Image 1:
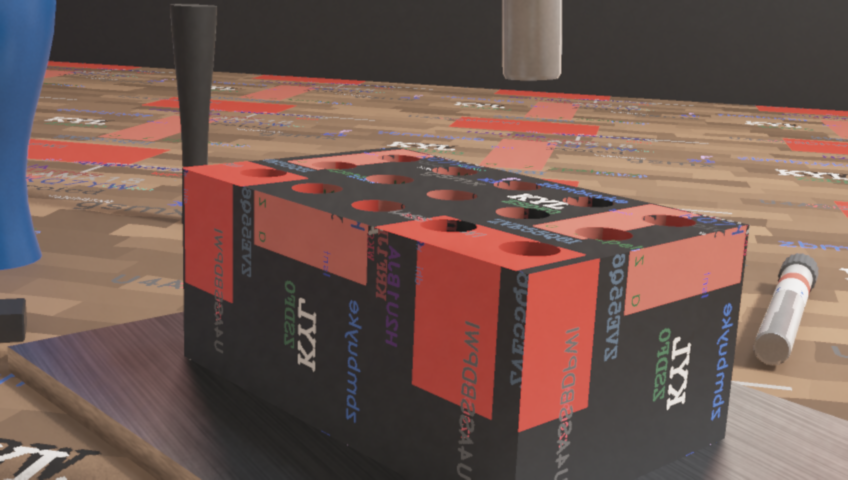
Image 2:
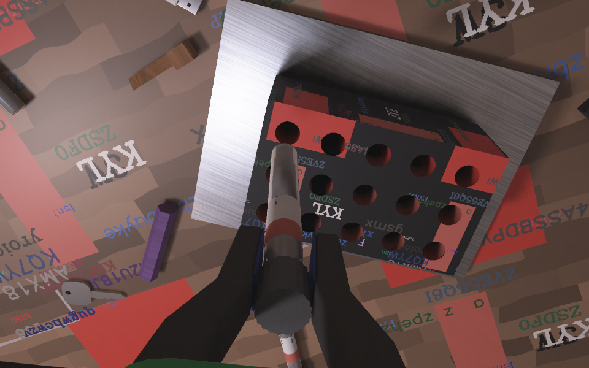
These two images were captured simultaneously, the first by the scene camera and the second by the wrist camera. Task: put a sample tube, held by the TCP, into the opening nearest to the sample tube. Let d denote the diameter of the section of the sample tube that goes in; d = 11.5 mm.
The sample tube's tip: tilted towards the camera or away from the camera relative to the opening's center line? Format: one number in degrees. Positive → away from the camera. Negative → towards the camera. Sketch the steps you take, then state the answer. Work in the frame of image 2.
If it were straight, the sample tube would be seen about 23° from end-on
It's seen about 21° from end-on
Its rear end leans 23 - 21 = 2° towards the camera, so its tip points away from the camera
=> 2
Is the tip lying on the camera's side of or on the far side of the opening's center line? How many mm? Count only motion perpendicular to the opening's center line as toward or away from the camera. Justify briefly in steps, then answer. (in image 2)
Image 2: tip at [284, 154], opening at [287, 133]
Image 1: tip at [531, 78], opening at [529, 248]
Let g be the gap along the axis, d the offset away from image 2's camera, and s the offset to the right in image 2
s ≈ 0.1 mm
In image 2 it looks 9.5 mm out along the axis: 0.35 g + 0.94 d = 9.5
In image 1 it looks 33.7 mm out along the axis: 0.97 g + 0.19 d + 0.15 s = 33.7
Solving: g = 35.3 mm, d = -3.0 mm
=> Camera's side, 3.0 mm
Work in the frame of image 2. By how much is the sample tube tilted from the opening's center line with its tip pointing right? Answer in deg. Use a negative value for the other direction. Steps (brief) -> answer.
Tip at [284, 154]
50 mm back along its center line: [283, 205]
If it were straight, that would be at [275, 208]
The difference has a component of 7.6 px right
At about 2.83 px/mm, that's 7.6 / 2.83 = 2.7 mm
Its rear end leans asin(2.7 / 50) = 3° that way, so its tip points left
=> -3
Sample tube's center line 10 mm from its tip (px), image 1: [531, 26]
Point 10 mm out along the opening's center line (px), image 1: [532, 201]
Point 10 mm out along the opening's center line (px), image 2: [286, 140]
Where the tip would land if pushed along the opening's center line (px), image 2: [288, 128]
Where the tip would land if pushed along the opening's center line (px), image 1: [520, 250]
